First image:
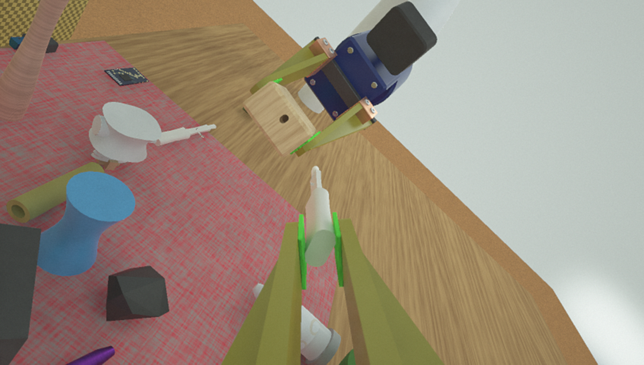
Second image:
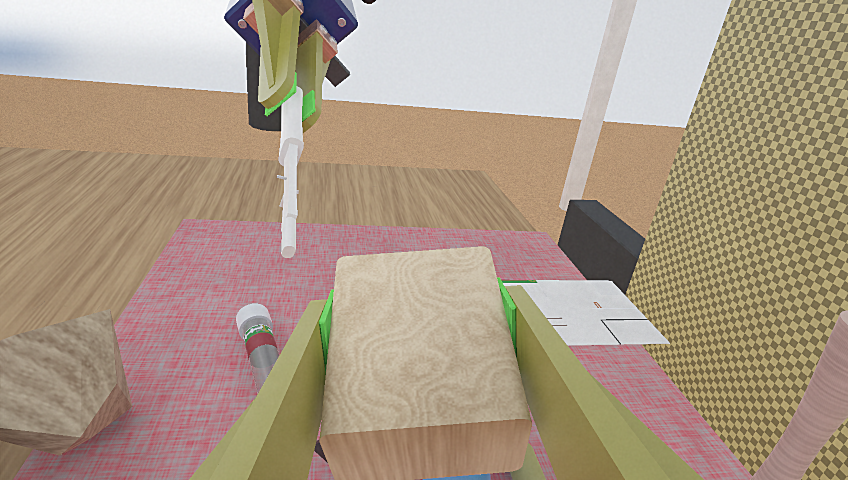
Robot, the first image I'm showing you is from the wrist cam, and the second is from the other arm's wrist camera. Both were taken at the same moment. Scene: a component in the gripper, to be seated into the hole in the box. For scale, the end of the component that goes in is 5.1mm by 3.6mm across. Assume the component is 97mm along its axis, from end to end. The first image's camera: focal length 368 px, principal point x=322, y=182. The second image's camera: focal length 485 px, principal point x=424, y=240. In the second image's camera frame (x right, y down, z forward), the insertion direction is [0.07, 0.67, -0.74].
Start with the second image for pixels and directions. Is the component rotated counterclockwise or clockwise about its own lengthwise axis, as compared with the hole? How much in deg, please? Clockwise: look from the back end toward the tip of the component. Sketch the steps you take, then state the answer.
Across its tip, its midline runs from x=282, y=250 to x=294, y=253
Matched to the hole, that would run from x=282, y=253 to x=294, y=251
So it's rolled about 28° counterclockwise
Answer: counterclockwise, 28 degrees

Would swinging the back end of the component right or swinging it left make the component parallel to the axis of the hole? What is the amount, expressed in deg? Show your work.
Tip at x=288, y=252
50 mm back along its center line: x=290, y=157
If it were straight, that would be at x=308, y=156
The difference has a component of 17.2 px left
At about 2.86 px/mm, that's 17.2 / 2.86 = 6.0 mm
Its back end leans asin(6.0 / 50) = 7° that way, so its tip points right
Answer: right, 7 degrees

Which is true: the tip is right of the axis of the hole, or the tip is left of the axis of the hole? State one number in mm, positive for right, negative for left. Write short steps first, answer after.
Tip at x=288, y=252, hole at x=407, y=268
Gap along the axis ≈ 11.5 mm
Pushed straight in, it lands at x=282, y=281
Its miss has a component of 123.4 px left
Scale that way ≈ 3.79 px/mm
Offset = 123.4 / 3.79 = 32.6 mm
Answer: -32.6

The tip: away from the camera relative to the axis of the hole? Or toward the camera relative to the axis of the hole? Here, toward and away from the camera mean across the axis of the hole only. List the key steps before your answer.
Tip at x=288, y=252, hole at x=407, y=268
Gap along the axis ≈ 11.5 mm
Pushed straight in, it lands at x=282, y=281
Its miss has a component of 21.3 px away from the camera
Scale that way ≈ 2.6 px/mm
Offset = 21.3 / 2.6 = 8.2 mm
Answer: away

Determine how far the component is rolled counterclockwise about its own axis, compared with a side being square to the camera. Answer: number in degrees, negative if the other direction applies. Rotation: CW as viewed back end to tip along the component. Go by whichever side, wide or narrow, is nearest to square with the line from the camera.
15

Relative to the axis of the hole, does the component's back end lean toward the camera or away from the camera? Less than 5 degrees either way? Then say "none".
none

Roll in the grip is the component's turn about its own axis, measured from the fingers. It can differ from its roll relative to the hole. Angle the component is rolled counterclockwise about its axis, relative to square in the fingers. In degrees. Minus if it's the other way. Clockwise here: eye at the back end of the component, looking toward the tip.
-29
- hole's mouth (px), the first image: x=284, y=118
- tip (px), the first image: x=314, y=170
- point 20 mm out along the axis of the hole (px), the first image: x=278, y=119
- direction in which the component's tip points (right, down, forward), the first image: [-0.03, -0.28, 0.96]
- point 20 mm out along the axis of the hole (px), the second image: x=404, y=220
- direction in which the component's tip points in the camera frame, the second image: [0.19, 0.66, -0.73]
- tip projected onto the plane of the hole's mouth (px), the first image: x=316, y=167

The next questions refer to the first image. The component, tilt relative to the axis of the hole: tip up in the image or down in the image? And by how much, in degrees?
up, 6 degrees
